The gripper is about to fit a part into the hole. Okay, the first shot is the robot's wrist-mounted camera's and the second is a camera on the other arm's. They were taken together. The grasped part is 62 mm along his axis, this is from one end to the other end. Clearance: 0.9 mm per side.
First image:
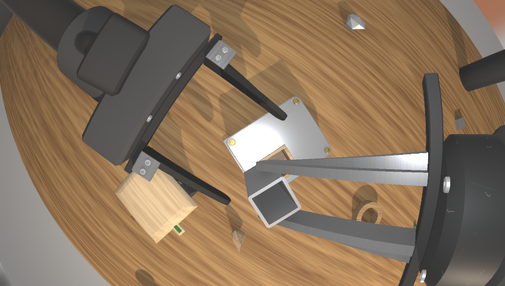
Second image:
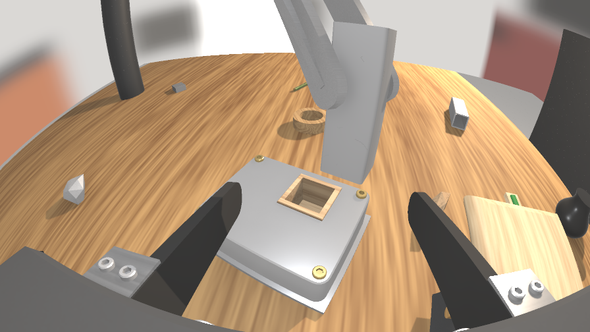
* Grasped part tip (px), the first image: [260, 176]
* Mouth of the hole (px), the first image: [280, 164]
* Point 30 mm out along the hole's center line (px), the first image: [286, 167]
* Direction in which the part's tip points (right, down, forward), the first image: [-0.08, -0.04, 1.00]
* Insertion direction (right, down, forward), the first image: [-0.01, 0.05, 1.00]
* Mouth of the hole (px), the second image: [310, 194]
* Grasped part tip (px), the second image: [347, 167]
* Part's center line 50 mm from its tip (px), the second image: [364, 56]
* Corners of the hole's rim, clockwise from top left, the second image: [302, 177], [335, 188], [319, 213], [284, 199]
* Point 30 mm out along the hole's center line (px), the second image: [311, 151]
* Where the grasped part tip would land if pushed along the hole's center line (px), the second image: [340, 212]
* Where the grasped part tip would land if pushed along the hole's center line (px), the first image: [258, 172]
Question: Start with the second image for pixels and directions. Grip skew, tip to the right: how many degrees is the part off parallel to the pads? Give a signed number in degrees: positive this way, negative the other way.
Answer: 0.0
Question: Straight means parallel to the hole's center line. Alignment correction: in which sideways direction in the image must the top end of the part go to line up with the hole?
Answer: Left
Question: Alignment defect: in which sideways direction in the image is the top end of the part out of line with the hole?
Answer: Right
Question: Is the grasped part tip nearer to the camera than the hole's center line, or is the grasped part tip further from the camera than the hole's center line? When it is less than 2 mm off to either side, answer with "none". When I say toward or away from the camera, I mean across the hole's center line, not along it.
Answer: Nearer
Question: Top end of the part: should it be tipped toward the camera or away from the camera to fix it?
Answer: toward
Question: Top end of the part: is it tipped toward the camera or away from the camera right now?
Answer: away
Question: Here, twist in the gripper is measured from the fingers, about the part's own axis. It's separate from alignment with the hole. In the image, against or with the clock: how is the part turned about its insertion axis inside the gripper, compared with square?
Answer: against the clock
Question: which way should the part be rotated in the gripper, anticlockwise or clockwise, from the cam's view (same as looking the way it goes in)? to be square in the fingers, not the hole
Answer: clockwise
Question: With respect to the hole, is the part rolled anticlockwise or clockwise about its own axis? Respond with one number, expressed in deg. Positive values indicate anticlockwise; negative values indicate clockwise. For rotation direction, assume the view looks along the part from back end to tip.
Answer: -1.5
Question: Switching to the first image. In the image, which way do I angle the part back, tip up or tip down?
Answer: Tip down
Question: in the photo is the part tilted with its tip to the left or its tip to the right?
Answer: left
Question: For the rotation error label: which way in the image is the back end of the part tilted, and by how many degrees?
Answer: Right, 3.6°
